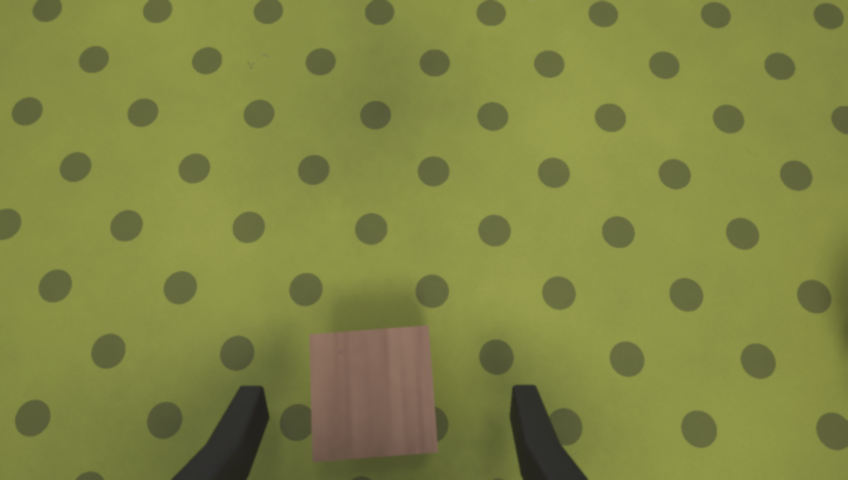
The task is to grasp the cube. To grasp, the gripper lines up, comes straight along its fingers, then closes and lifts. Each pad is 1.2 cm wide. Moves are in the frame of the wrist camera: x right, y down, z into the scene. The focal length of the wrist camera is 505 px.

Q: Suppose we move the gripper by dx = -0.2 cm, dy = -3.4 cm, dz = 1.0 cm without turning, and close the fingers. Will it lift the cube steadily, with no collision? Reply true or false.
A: false
